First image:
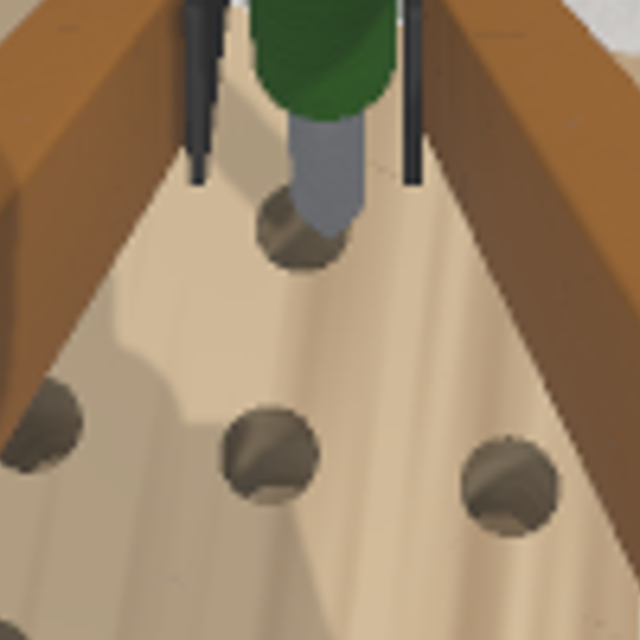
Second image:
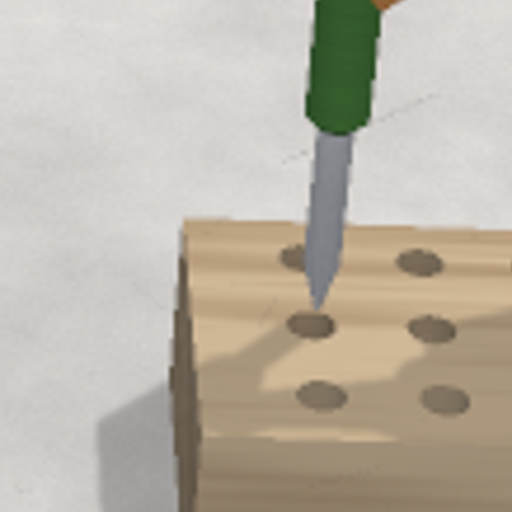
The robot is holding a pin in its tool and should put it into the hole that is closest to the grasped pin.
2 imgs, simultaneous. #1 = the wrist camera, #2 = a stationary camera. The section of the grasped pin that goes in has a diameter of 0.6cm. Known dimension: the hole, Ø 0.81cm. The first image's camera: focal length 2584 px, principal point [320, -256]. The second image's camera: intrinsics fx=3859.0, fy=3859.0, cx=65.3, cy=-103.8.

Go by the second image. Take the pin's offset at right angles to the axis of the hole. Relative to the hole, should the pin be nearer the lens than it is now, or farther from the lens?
Nearer
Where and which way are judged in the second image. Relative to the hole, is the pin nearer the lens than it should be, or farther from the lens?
Farther
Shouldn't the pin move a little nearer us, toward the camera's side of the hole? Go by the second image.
Yes
